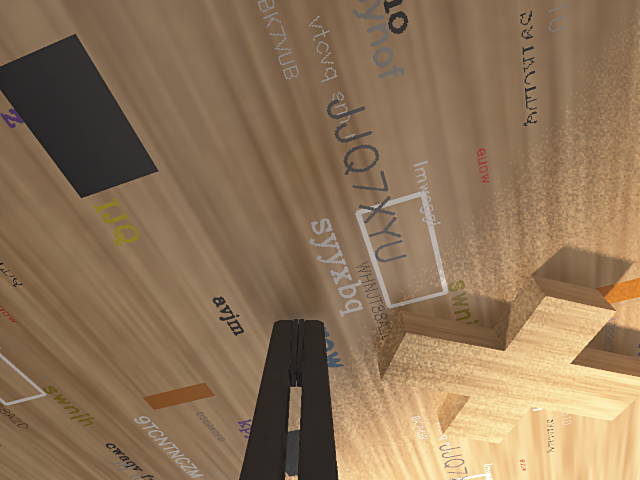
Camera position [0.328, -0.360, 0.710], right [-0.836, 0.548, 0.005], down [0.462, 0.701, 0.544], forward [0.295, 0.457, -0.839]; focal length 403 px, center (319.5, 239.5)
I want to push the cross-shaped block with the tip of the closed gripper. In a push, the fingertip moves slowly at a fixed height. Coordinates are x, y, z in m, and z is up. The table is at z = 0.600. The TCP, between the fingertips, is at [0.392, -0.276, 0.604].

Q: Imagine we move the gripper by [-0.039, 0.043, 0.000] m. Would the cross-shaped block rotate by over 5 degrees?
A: No
